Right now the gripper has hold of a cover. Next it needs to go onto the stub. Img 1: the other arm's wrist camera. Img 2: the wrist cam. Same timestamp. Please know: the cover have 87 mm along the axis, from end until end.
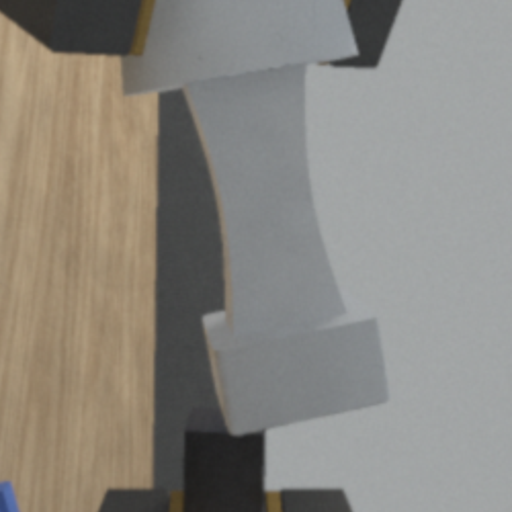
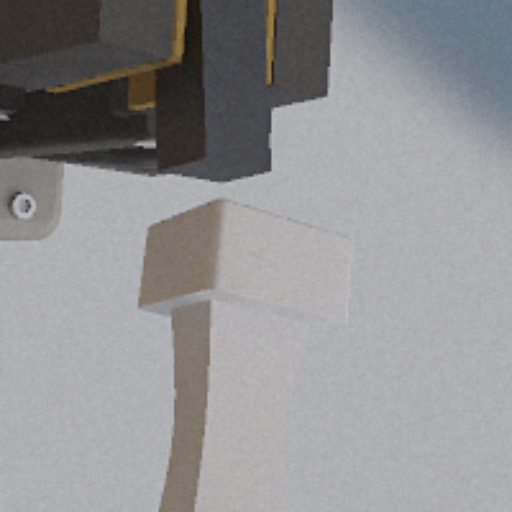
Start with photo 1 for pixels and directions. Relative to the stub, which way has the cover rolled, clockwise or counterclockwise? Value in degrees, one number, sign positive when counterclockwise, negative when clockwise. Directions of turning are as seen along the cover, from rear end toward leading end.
12.5
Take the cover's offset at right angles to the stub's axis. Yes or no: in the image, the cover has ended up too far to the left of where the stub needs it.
No
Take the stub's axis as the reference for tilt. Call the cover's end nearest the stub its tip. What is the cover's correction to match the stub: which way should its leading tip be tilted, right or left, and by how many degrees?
Left, 11.1 degrees
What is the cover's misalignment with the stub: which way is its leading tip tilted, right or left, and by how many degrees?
Right, 11.1 degrees
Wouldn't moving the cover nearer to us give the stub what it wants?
No
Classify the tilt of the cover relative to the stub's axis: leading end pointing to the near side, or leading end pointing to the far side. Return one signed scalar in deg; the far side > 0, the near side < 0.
-0.4
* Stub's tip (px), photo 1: (226, 420)
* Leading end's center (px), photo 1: (297, 394)
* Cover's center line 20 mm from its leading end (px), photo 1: (268, 231)
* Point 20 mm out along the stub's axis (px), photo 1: (229, 264)
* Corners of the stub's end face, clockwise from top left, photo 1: (192, 406), (267, 410), (264, 435), (183, 430)
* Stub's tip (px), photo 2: (214, 171)
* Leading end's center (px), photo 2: (248, 232)
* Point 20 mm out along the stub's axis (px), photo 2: (221, 363)
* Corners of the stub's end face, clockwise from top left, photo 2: (157, 171), (206, 158), (271, 171), (222, 183)
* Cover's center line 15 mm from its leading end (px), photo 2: (235, 363)
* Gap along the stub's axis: 5.2 mm
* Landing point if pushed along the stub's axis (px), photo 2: (246, 187)
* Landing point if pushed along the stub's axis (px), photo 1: (296, 436)
